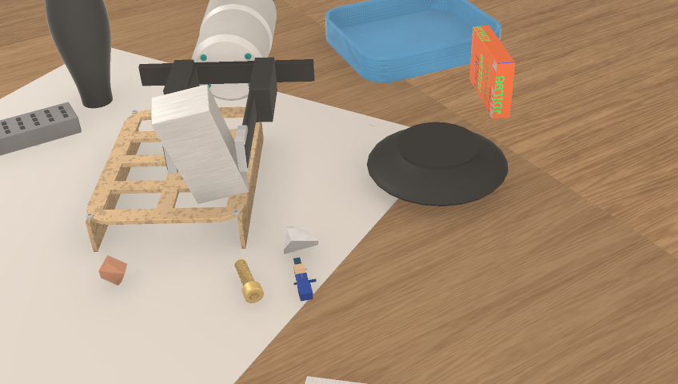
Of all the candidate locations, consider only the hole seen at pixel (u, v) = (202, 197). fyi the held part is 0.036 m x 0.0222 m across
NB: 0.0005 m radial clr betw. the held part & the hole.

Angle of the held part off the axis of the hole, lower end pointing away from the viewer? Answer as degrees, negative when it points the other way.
17
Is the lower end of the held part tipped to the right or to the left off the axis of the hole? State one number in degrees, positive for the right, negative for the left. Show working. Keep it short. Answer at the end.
Lower end at (222, 185)
50 mm back along its center line: (199, 140)
If it were straight, that would be at (213, 122)
The difference has a component of 17.1 px to the left
At about 1.57 px/mm, that's 17.1 / 1.57 = 10.9 mm
Its top leans asin(10.9 / 50) = 13° that way, so its lower end points to the right
Final answer: 13
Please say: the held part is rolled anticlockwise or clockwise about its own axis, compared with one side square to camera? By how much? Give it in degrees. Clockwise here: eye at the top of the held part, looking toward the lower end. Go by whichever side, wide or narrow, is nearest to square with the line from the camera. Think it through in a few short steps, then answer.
Across its lower end, its midline runs from (197, 191) to (247, 179)
Square to the camera, that would run from (199, 197) to (245, 173)
So it's rolled about 18° clockwise
Final answer: clockwise, 18 deg
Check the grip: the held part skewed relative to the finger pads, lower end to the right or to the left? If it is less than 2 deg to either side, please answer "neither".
right
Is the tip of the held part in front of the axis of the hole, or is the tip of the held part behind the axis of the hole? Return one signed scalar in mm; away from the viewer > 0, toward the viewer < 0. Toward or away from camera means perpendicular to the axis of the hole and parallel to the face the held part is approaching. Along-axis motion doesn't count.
0.3
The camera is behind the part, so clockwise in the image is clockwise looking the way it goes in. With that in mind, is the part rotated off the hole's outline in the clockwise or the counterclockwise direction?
It's rotated off in the counterclockwise direction.
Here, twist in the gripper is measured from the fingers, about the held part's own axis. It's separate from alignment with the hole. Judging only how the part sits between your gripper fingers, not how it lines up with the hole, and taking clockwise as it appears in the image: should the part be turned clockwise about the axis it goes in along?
Yes
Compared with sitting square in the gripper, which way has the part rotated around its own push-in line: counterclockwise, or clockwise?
It has rotated counterclockwise, by 9 degrees.
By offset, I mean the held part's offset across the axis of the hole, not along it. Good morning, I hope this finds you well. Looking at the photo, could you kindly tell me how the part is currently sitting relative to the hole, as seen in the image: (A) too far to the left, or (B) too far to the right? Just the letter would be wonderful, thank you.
B
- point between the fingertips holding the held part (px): (205, 157)
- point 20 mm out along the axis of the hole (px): (198, 173)
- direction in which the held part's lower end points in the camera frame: [0.18, 0.56, 0.81]
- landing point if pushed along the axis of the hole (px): (223, 193)
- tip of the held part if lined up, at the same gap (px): (200, 189)
